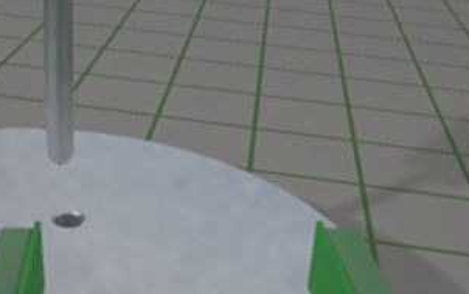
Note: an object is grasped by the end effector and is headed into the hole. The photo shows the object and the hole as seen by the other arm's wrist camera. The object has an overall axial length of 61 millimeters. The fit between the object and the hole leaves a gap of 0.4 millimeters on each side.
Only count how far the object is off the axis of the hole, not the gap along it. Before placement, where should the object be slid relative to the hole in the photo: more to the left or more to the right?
It should be slid more to the right.
